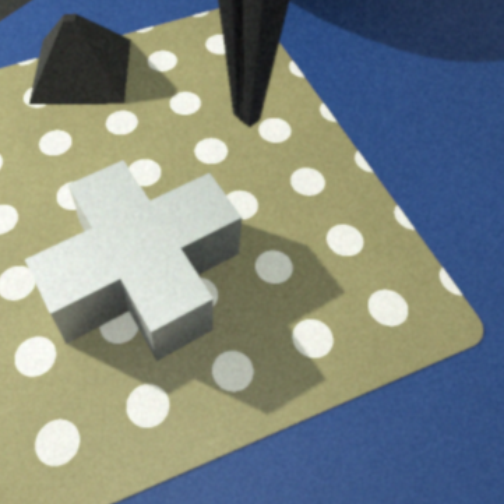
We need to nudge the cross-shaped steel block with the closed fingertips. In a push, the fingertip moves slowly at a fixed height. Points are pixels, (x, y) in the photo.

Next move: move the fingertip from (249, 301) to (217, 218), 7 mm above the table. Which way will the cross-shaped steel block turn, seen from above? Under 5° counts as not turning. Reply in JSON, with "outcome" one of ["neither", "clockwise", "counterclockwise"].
{"outcome": "counterclockwise"}
